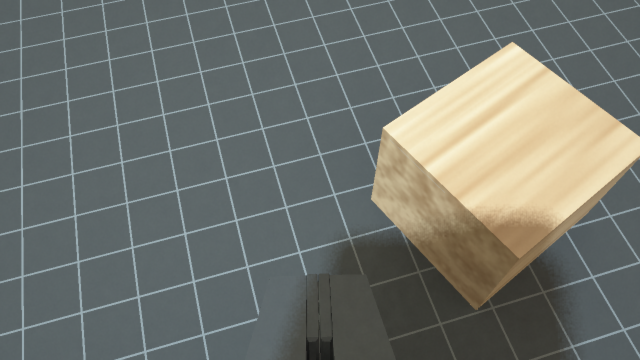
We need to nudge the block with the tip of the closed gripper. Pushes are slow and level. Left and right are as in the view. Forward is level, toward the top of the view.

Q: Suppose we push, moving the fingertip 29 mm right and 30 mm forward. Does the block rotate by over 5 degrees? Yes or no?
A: Yes
